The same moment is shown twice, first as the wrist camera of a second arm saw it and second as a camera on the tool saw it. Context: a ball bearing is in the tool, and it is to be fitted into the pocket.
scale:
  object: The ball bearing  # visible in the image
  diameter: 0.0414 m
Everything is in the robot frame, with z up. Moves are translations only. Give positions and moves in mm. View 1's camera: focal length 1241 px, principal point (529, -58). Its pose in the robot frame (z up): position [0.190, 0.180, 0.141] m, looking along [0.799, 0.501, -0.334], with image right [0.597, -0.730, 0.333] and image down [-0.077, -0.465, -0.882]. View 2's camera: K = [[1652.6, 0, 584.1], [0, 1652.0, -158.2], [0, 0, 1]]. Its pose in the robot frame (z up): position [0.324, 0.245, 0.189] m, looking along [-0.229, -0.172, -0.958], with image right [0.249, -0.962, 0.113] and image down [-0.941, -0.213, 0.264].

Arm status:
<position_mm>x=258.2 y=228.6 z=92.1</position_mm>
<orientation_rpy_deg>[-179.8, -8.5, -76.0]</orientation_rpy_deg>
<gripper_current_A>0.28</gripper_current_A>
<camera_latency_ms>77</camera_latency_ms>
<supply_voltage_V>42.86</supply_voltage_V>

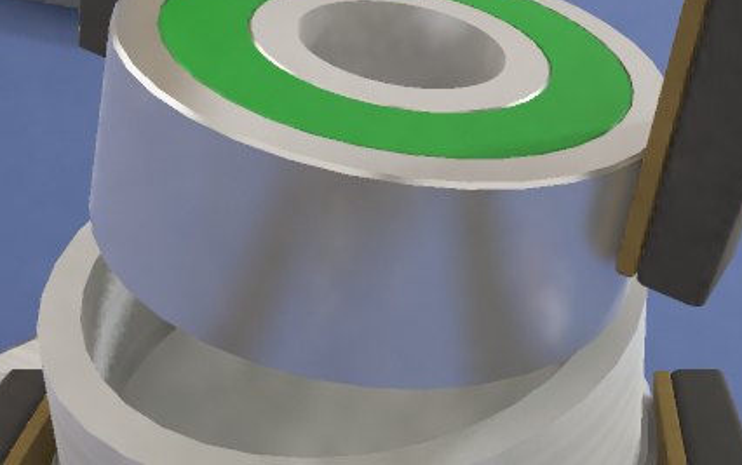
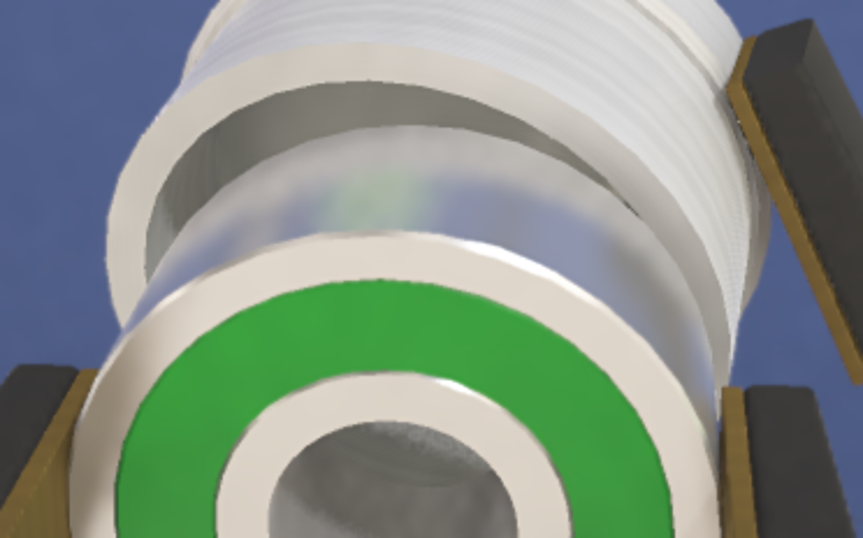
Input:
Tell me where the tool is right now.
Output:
x=258.2 y=228.6 z=92.1

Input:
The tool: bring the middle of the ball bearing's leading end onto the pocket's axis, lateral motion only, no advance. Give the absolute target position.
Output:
x=258.5 y=231.4 z=91.5
